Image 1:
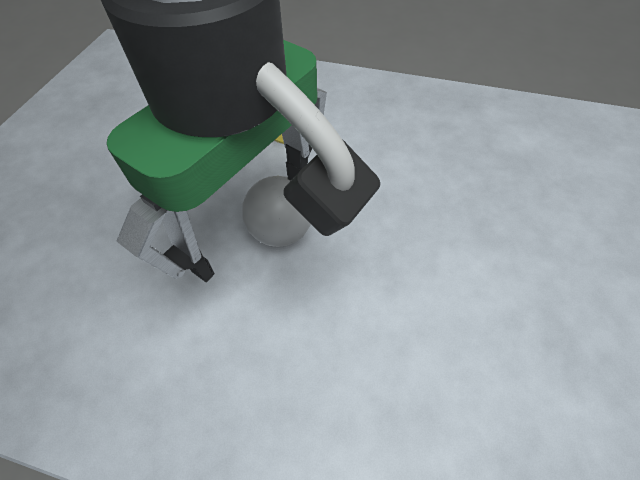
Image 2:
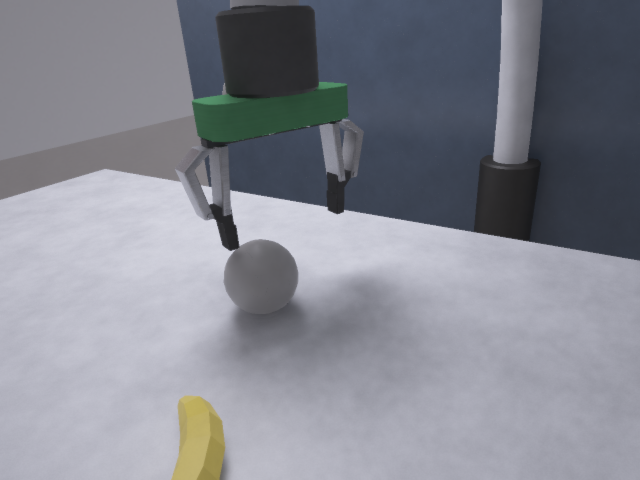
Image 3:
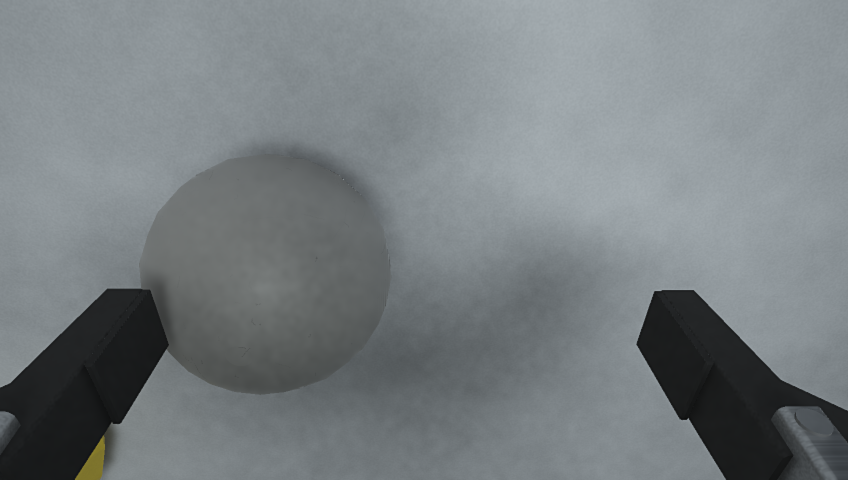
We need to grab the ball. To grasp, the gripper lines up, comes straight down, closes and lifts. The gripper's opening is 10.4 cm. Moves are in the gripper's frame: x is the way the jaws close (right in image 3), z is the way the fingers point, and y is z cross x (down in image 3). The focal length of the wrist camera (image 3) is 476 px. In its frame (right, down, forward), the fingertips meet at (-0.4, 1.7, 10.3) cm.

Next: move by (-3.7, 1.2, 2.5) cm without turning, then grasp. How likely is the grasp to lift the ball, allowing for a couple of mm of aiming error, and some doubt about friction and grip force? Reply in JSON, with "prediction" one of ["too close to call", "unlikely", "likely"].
{"prediction": "likely"}
